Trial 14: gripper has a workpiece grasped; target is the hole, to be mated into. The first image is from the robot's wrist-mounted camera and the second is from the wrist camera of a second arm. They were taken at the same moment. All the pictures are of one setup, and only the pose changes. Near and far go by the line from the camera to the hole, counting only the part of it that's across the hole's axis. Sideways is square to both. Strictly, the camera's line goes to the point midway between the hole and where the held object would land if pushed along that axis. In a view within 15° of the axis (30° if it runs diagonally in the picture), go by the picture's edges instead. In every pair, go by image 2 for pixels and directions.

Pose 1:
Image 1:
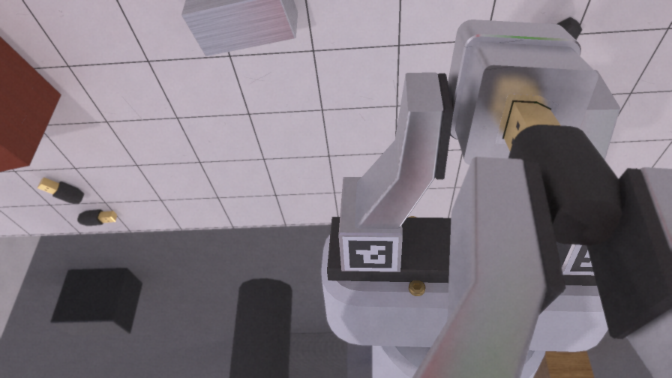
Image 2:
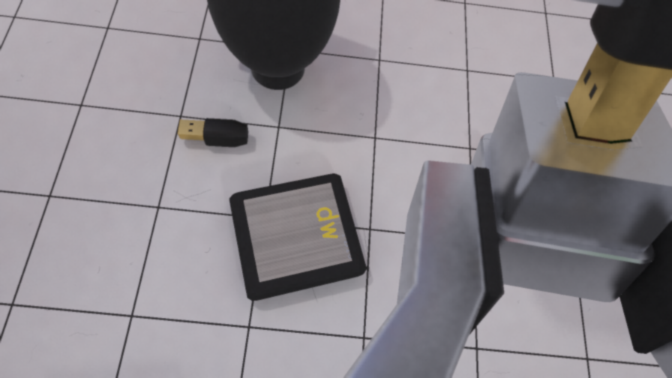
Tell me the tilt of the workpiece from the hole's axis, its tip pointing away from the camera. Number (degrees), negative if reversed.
0
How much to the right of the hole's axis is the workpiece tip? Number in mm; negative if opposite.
0.0
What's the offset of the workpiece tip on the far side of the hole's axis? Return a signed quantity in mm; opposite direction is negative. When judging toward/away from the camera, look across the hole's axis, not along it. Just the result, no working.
0.0
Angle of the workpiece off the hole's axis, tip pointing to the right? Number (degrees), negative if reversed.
0
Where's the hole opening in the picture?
(597, 123)
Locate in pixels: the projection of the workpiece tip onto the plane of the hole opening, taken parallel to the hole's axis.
(597, 123)
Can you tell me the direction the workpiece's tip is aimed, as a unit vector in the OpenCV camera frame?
[-0.08, 0.69, 0.72]

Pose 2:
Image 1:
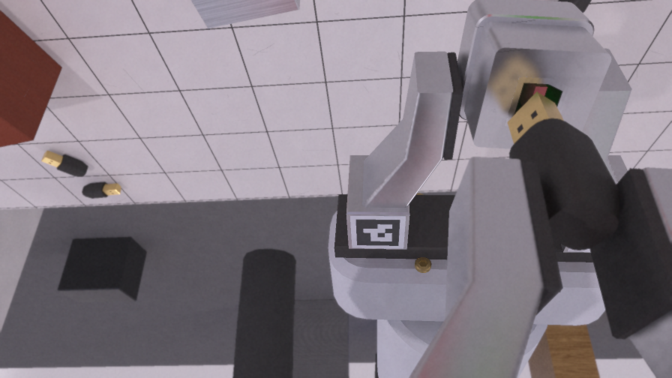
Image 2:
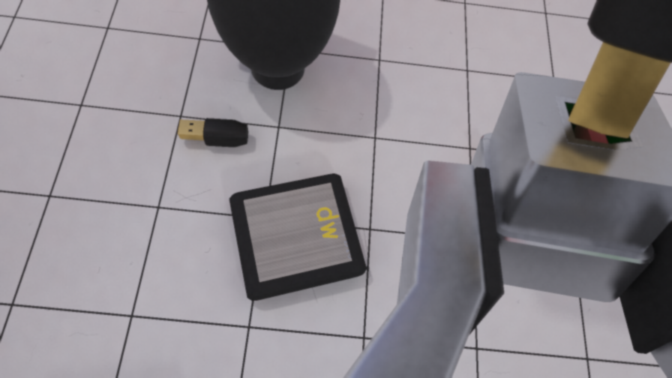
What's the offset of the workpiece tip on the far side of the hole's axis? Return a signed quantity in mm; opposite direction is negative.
-1.6
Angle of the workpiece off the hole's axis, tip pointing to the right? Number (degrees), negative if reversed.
3
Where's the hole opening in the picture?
(597, 123)
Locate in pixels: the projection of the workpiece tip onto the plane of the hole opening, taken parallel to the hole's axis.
(597, 130)
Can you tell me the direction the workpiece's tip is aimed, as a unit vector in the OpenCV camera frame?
[-0.02, 0.71, 0.71]
